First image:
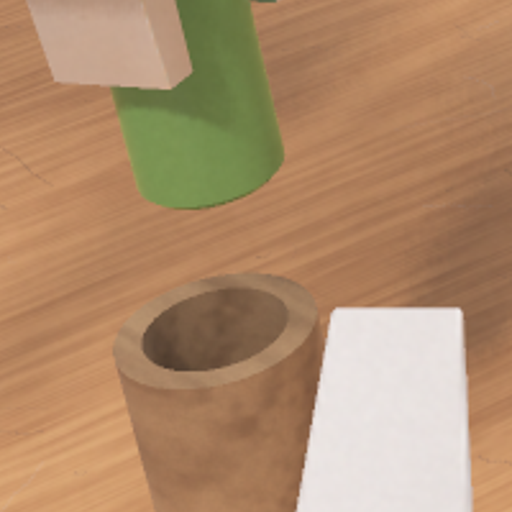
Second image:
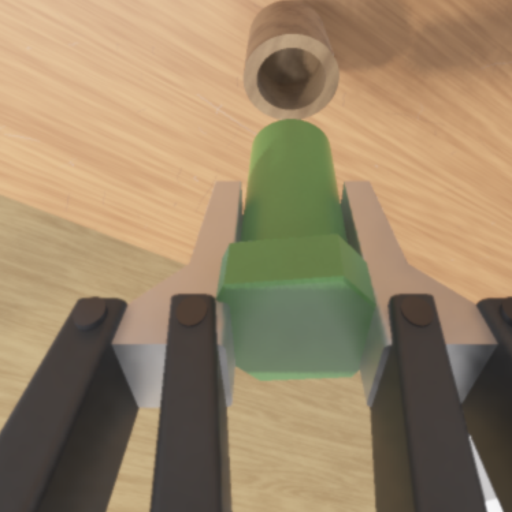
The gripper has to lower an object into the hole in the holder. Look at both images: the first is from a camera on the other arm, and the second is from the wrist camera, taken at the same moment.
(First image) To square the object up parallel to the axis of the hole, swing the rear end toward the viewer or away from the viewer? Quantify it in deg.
1° away
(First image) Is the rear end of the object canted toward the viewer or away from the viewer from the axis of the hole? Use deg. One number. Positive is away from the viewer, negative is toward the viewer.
-1
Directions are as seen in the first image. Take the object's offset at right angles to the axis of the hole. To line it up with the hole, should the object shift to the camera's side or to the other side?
the other side
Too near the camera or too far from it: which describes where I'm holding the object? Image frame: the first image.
Too near the camera.
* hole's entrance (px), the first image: (215,328)
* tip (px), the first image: (212,173)
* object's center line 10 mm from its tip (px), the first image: (198,117)
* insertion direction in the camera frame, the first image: [0.17, 0.90, 0.39]
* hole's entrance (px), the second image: (291,80)
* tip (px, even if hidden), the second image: (290,149)
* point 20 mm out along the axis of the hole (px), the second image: (294,109)
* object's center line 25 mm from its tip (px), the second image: (292,212)
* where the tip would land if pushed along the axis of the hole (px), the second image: (287,99)
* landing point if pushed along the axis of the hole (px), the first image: (250,338)
